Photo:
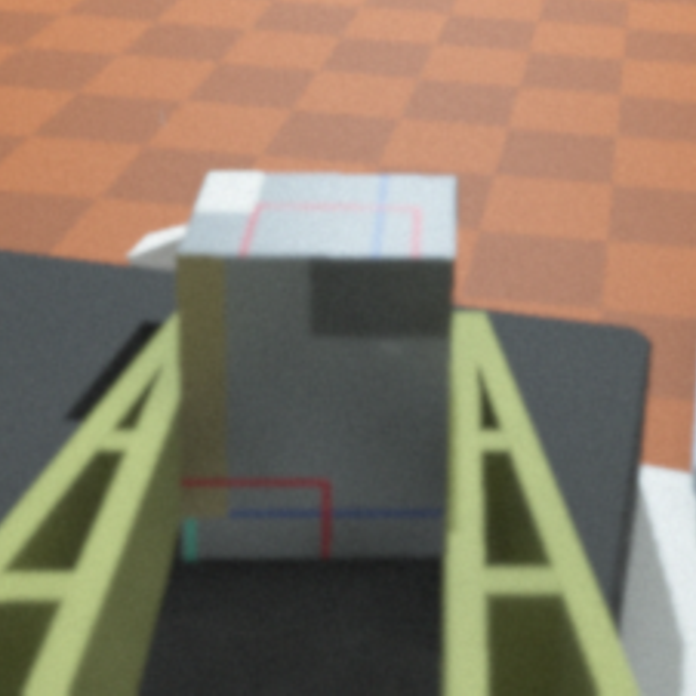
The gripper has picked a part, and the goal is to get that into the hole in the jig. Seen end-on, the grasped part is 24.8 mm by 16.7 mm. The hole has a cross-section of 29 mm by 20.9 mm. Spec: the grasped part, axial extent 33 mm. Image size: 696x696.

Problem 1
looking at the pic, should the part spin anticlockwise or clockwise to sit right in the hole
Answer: clockwise
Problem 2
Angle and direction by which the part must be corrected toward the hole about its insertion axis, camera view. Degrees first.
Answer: 12° clockwise
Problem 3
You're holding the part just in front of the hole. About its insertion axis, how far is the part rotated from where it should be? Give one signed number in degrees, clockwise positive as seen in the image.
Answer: -12°
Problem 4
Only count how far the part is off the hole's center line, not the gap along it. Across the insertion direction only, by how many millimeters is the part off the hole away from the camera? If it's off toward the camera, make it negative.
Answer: -24.1 mm
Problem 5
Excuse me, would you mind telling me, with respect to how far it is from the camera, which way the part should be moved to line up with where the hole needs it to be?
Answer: Farther from the camera
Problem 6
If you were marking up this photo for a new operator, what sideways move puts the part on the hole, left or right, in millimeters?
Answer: Left, 10.5 mm
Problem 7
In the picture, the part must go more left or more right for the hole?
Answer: More left
